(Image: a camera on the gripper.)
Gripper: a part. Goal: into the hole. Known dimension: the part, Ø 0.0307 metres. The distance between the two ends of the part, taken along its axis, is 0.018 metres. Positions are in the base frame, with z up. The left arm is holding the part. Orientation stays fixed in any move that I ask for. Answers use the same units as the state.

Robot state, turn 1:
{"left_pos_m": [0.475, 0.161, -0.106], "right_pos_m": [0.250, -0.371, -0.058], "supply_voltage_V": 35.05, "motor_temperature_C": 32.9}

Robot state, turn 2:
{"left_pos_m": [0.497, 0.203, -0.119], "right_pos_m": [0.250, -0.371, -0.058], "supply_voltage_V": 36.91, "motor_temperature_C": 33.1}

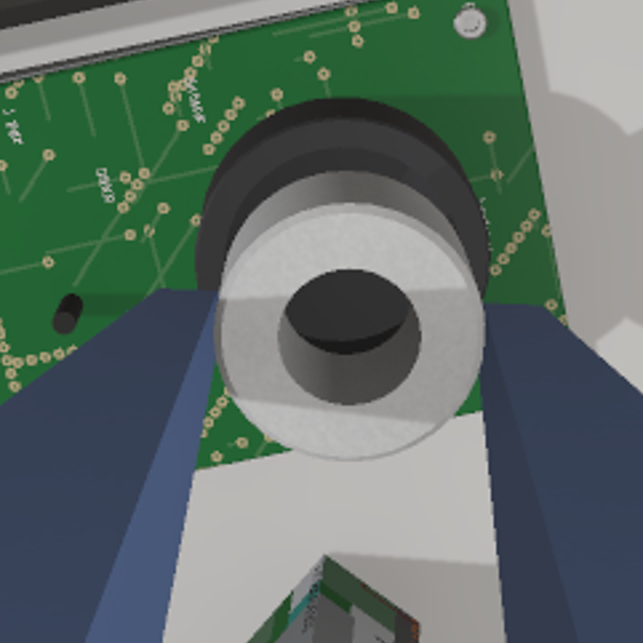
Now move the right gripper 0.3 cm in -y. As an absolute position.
[0.250, -0.374, -0.058]

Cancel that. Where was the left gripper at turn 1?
[0.475, 0.161, -0.106]
